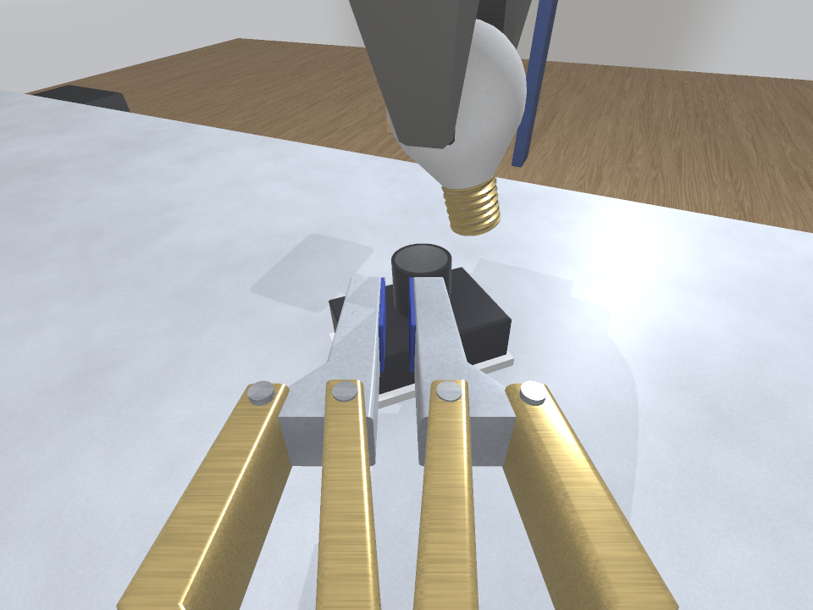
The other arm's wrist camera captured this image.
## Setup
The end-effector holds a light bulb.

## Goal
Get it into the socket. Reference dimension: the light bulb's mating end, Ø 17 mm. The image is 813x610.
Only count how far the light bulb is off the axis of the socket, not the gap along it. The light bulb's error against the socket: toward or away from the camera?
Away

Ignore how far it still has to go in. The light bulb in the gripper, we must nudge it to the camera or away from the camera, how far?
To the camera, 4 mm.

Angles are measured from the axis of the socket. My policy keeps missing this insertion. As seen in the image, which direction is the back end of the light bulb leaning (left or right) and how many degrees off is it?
Left, 12 degrees

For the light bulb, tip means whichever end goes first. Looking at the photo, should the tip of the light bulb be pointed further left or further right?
It should be pointed further left.

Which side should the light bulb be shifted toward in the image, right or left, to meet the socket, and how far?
Left, 18 mm

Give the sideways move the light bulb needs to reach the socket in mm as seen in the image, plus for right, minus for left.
-18 mm

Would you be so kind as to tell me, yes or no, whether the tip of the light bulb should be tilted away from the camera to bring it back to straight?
No

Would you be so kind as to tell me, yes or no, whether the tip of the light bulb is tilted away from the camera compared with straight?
Yes
